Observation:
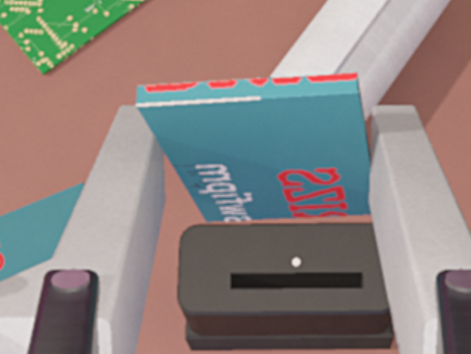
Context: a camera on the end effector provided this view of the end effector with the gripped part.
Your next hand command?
Swing the gripped part's rear end 6 degrees to the right, pivoting on its leading end. Move the gripped part 6 mm toward the top of the picture. Then slide it straight in.
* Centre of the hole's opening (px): x=296, y=280
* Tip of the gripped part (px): x=291, y=210
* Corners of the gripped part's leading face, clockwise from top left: x=206, y=205, x=377, y=198, x=378, y=214, x=206, y=222
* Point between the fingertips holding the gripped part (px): x=267, y=156
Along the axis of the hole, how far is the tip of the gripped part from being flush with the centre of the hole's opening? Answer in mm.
Hard to tell when looking along the axis: probably 53 to 83 mm. A look from the side would help.
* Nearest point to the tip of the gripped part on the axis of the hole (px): x=291, y=183
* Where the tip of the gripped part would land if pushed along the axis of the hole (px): x=296, y=301
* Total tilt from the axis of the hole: 6 degrees
